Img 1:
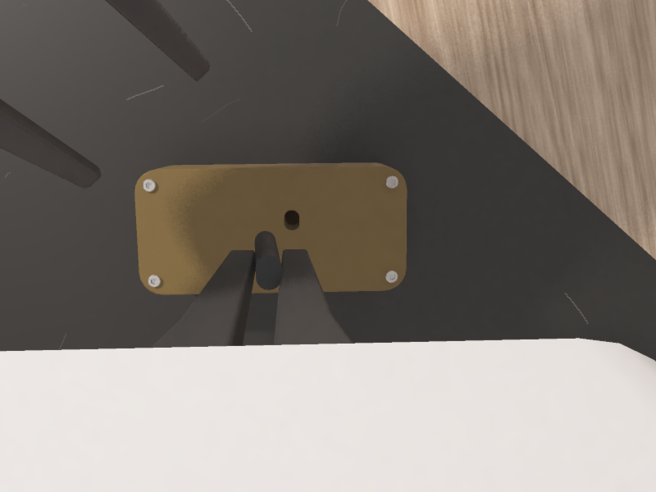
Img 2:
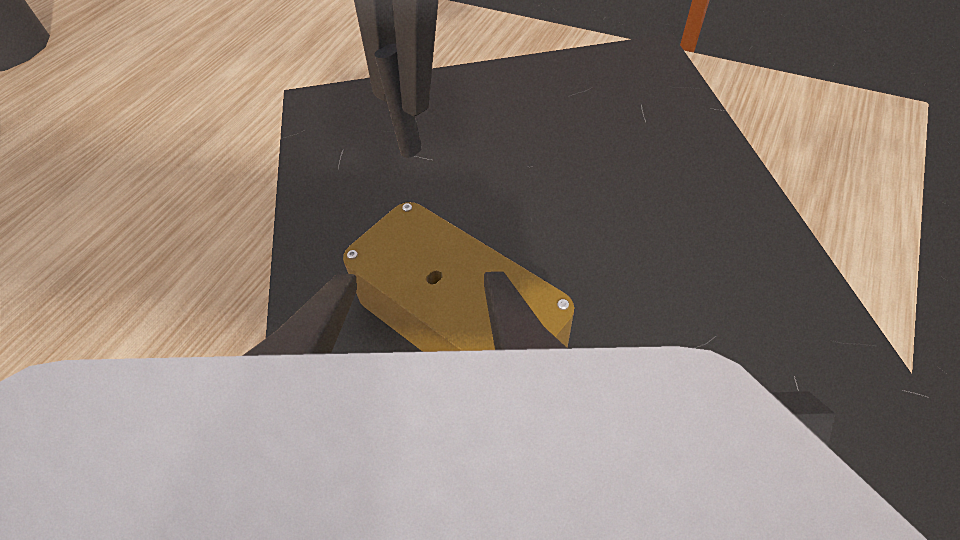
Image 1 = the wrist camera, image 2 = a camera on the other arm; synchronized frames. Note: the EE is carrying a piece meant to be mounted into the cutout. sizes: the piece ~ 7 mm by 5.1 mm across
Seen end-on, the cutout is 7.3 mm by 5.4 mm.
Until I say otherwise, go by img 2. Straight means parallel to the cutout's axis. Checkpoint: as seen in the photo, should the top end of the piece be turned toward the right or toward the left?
right
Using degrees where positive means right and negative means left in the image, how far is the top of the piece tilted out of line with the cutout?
-3°
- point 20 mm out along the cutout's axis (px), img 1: [290, 228]
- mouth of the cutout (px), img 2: [434, 277]
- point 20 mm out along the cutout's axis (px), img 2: [428, 247]
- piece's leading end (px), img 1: [265, 245]
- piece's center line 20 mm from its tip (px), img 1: [267, 261]
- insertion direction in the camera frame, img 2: [0.06, 0.60, 0.80]
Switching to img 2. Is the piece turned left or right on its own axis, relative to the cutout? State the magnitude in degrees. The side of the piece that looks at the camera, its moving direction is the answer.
0°
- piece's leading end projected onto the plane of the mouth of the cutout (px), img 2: [437, 289]
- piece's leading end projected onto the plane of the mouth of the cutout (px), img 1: [277, 210]
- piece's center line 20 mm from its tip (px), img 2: [397, 91]
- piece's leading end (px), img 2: [411, 150]
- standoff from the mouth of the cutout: 74.0 mm
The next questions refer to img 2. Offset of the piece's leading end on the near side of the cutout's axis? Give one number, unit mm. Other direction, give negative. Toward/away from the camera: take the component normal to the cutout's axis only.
6.3
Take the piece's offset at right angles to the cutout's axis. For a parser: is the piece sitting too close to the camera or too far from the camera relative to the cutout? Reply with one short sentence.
It is too close to the camera.
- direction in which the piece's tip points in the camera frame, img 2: [0.11, 0.64, 0.76]
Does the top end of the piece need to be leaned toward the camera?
Yes
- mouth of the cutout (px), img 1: [291, 220]
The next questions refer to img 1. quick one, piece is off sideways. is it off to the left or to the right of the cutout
to the left
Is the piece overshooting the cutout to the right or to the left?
left
